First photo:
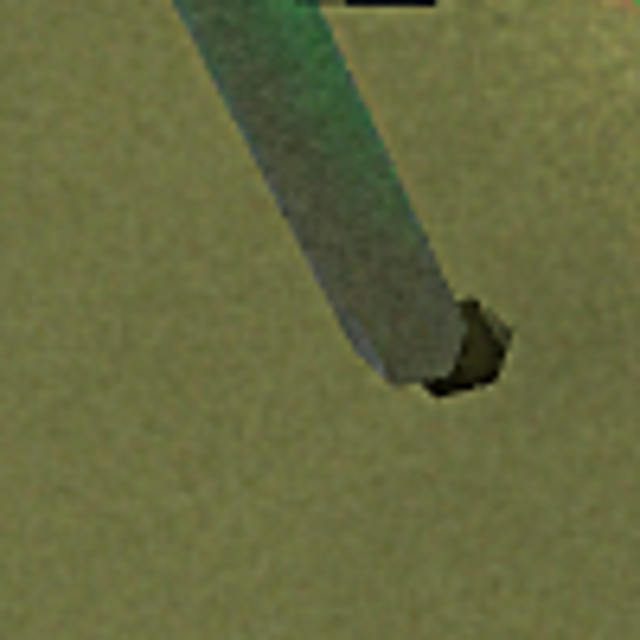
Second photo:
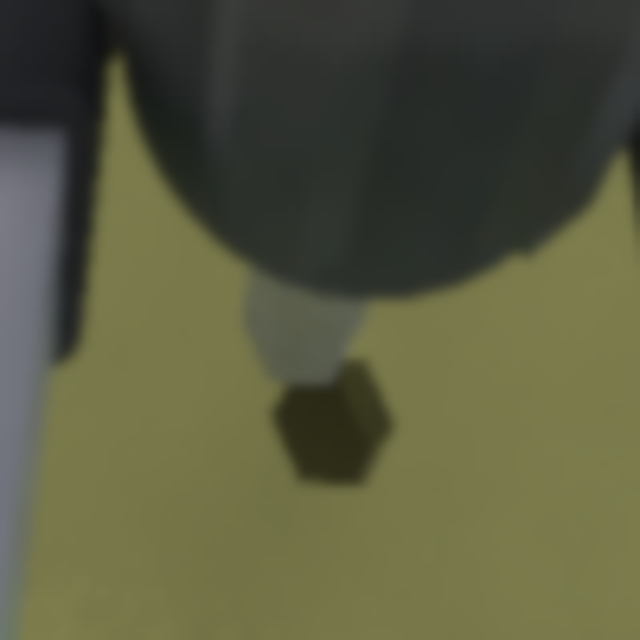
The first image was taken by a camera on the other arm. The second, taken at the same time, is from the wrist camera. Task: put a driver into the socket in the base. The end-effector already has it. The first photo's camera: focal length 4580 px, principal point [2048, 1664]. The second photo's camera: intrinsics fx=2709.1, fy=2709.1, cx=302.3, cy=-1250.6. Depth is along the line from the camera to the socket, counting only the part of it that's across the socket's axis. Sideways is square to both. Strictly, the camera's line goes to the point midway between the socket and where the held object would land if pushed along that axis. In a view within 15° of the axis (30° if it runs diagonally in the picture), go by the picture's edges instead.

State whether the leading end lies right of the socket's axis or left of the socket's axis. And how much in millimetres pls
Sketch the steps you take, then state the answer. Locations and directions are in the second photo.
Leading end at [300, 325], socket at [333, 420]
Gap along the axis ≈ 8.0 mm
Pushed straight in, it lands at [279, 354]
Its miss has a component of 53.7 px left
Scale that way ≈ 16.18 px/mm
Offset = 53.7 / 16.18 = 3.3 mm
Final answer: Left, 3.3 mm

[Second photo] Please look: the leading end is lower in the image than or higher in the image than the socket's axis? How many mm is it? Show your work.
Leading end at [300, 325], socket at [333, 420]
Gap along the axis ≈ 8.0 mm
Pushed straight in, it lands at [279, 354]
Its miss has a component of 64.1 px up in the image
Scale that way ≈ 18.85 px/mm
Offset = 64.1 / 18.85 = 3.4 mm
Final answer: Higher, 3.4 mm

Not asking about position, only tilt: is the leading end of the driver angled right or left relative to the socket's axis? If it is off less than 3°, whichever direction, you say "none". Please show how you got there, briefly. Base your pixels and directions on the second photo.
Leading end at [300, 325]
50 mm back along its center line: [352, 88]
If it were straight, that would be at [478, 81]
The difference has a component of 124.9 px left
At about 21.66 px/mm, that's 124.9 / 21.66 = 5.8 mm
Its rear end leans asin(5.8 / 50) = 7° that way, so its leading end points right
Final answer: Right

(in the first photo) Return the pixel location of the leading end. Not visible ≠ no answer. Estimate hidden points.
[412, 342]

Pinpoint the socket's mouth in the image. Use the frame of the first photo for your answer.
[455, 347]

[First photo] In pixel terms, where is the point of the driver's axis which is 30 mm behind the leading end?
[283, 78]

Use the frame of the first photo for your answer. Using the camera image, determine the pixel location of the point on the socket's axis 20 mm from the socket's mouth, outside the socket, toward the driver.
[348, 162]

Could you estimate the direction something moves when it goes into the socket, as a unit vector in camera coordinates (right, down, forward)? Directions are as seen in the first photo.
[-0.01, 0.29, 0.96]

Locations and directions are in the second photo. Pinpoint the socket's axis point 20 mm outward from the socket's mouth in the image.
[395, 349]

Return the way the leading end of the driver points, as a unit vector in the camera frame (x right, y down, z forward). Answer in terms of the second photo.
[-0.05, 0.65, 0.76]

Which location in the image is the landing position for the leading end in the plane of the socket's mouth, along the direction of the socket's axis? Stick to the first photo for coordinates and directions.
[453, 411]

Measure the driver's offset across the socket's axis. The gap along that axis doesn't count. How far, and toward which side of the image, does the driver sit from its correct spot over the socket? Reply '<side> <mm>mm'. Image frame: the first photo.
left 2.2mm
